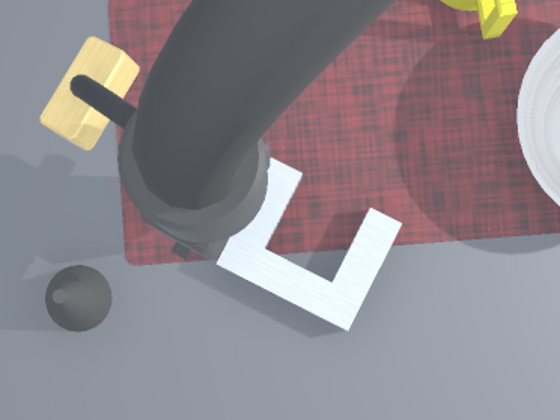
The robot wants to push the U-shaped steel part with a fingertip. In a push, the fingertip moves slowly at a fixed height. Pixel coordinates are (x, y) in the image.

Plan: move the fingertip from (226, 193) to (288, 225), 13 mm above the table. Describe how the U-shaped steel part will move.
It slides, and turns clockwise by about 5° (seen from above).
